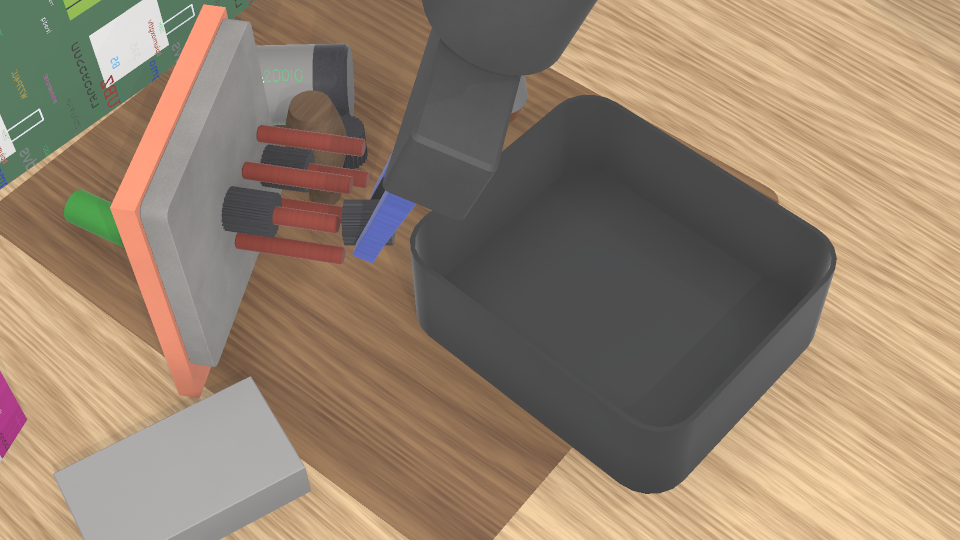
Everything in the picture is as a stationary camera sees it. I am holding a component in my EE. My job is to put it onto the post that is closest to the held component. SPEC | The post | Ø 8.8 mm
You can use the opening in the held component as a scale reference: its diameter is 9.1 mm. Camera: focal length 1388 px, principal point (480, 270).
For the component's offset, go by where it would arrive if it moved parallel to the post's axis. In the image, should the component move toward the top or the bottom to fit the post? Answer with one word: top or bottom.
bottom

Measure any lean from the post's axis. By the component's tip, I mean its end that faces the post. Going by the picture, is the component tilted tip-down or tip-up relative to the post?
tip-down

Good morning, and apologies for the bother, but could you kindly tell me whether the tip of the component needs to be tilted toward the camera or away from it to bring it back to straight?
Away

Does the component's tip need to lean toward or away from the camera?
It needs to lean away from the camera.
